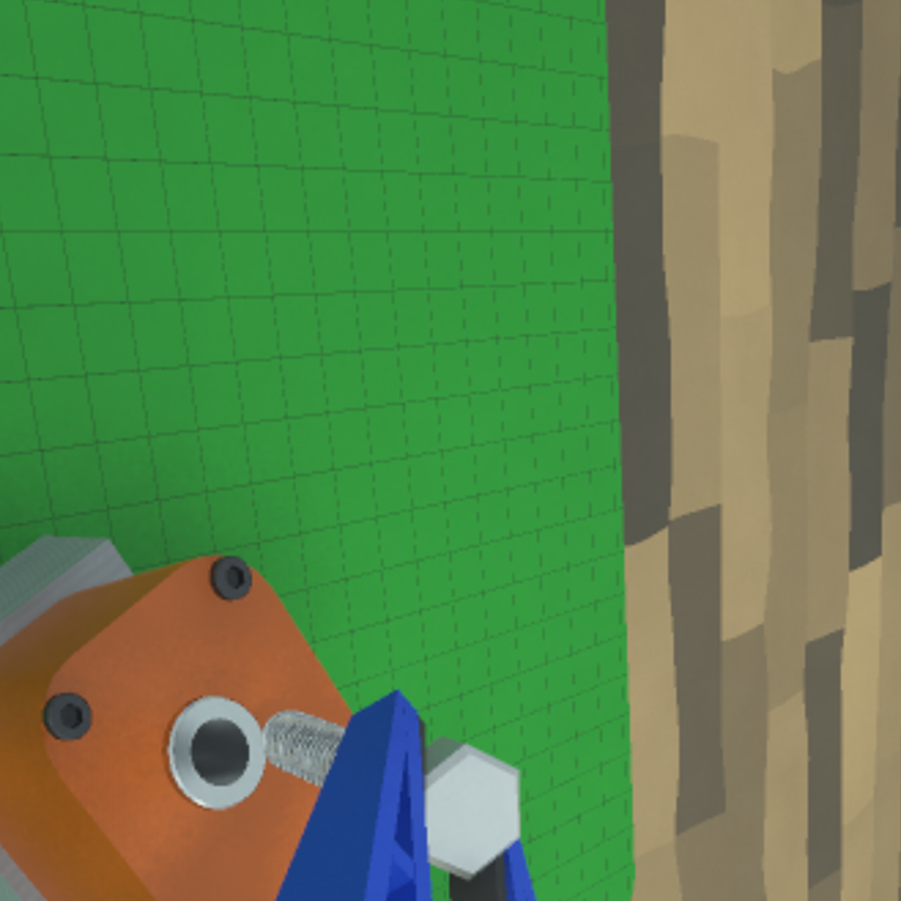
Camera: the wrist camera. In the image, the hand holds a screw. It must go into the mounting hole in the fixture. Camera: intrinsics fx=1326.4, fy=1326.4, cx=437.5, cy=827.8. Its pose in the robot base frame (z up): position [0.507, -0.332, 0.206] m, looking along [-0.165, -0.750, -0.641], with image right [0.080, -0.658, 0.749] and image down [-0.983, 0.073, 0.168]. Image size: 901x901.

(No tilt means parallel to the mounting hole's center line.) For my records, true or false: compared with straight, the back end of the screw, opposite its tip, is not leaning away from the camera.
True

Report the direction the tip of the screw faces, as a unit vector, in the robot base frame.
[0.03, -0.33, -0.94]

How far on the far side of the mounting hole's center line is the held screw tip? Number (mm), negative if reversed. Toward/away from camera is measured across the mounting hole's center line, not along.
1.6

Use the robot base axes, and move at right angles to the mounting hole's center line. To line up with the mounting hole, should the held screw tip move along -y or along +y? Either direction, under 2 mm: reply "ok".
ok

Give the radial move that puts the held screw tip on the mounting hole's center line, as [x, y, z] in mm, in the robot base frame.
[-1.2, 1.5, 0.0]

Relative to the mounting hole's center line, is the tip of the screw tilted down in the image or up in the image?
up

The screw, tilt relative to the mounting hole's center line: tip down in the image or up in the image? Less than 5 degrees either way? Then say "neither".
up

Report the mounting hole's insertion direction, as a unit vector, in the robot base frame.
[-0.17, -0.13, -0.98]

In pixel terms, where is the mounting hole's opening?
(220, 752)

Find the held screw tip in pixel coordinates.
(287, 738)

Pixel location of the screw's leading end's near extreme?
(260, 739)

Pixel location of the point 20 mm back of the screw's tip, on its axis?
(352, 765)

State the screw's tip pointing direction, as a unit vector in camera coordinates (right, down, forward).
[-0.48, -0.22, 0.85]

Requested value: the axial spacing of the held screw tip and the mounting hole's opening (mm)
14.2

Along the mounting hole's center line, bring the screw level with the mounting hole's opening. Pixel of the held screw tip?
(229, 743)

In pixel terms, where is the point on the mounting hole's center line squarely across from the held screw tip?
(278, 748)
